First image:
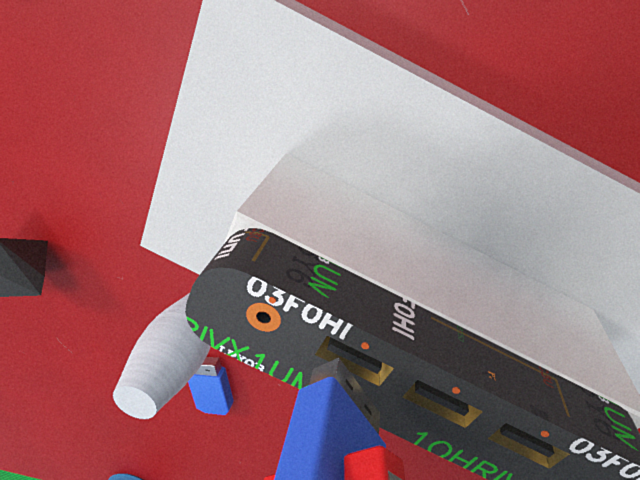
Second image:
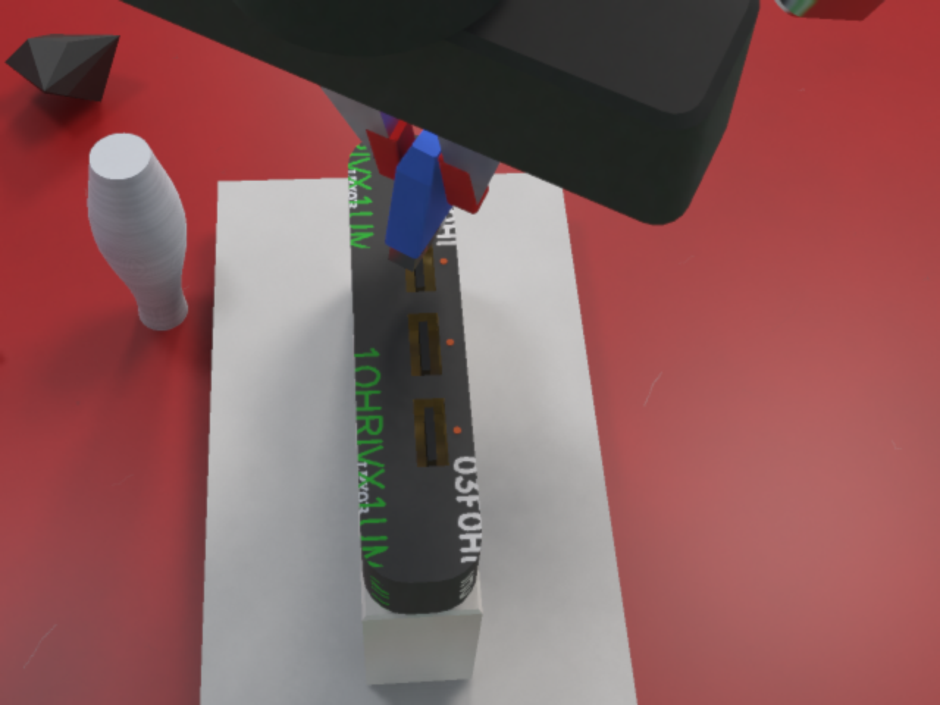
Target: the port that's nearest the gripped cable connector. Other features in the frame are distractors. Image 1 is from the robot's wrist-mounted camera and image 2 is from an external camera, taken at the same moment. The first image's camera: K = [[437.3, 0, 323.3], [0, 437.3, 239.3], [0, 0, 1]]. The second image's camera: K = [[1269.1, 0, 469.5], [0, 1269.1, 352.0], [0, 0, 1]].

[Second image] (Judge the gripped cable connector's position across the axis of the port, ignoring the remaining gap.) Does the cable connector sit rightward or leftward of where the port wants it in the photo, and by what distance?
Leftward, 0.9 mm
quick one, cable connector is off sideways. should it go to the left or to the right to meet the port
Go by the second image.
to the right
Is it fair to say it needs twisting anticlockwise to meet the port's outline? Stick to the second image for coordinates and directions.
Yes
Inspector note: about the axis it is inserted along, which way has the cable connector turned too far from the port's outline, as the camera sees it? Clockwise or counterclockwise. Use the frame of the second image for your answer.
clockwise
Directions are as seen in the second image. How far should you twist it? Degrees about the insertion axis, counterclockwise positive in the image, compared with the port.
+30.9
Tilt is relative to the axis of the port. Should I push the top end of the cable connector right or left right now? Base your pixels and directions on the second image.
Left
